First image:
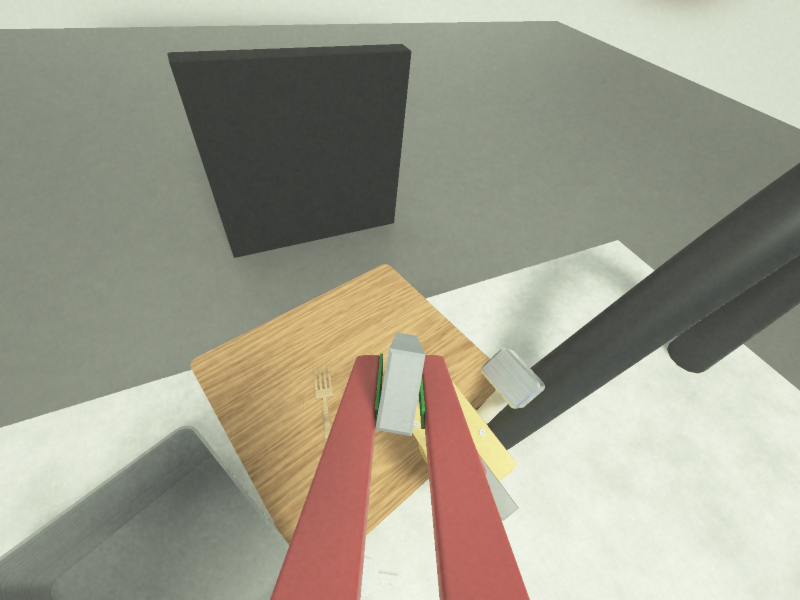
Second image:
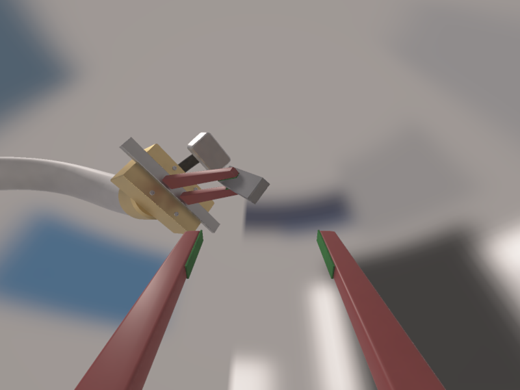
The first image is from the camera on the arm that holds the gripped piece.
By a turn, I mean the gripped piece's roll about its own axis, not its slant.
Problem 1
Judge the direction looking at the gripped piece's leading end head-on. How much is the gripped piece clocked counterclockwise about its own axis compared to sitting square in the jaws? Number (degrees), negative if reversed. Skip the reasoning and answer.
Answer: 10
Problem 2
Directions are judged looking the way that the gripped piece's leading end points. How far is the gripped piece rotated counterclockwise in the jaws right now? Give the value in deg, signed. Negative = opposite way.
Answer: -10
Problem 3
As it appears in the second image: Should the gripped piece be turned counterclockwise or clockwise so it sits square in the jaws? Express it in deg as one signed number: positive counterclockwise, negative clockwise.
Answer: -10
